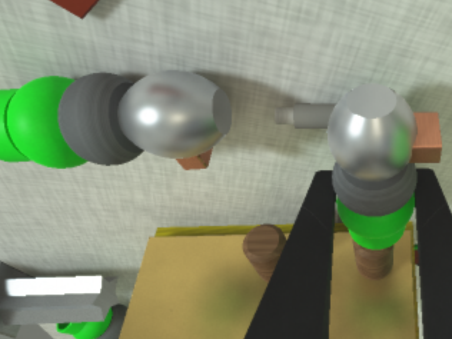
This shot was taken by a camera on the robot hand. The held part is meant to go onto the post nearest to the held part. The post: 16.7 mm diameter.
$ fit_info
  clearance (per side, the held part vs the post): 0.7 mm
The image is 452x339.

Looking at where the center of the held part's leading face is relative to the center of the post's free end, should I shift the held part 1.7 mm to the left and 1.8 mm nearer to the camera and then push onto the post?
Not yet. That move goes the wrong way. Tilt the held part's back end 5° nearer to the camera, pivoting on its leading end. Move the held part 1.7 mm to the left and 1.8 mm further from the camera. Then push it straight on.
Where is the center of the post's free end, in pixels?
(373, 237)
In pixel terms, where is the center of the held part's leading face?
(376, 224)
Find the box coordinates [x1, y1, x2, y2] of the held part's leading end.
[348, 200, 405, 249]
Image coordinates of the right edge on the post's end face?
(388, 236)
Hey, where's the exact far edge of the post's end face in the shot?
(372, 223)
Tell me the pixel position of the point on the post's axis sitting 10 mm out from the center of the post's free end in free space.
(372, 227)
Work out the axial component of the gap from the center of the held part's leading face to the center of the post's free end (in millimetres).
16.4
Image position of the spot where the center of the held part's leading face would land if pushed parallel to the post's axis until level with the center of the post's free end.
(377, 241)
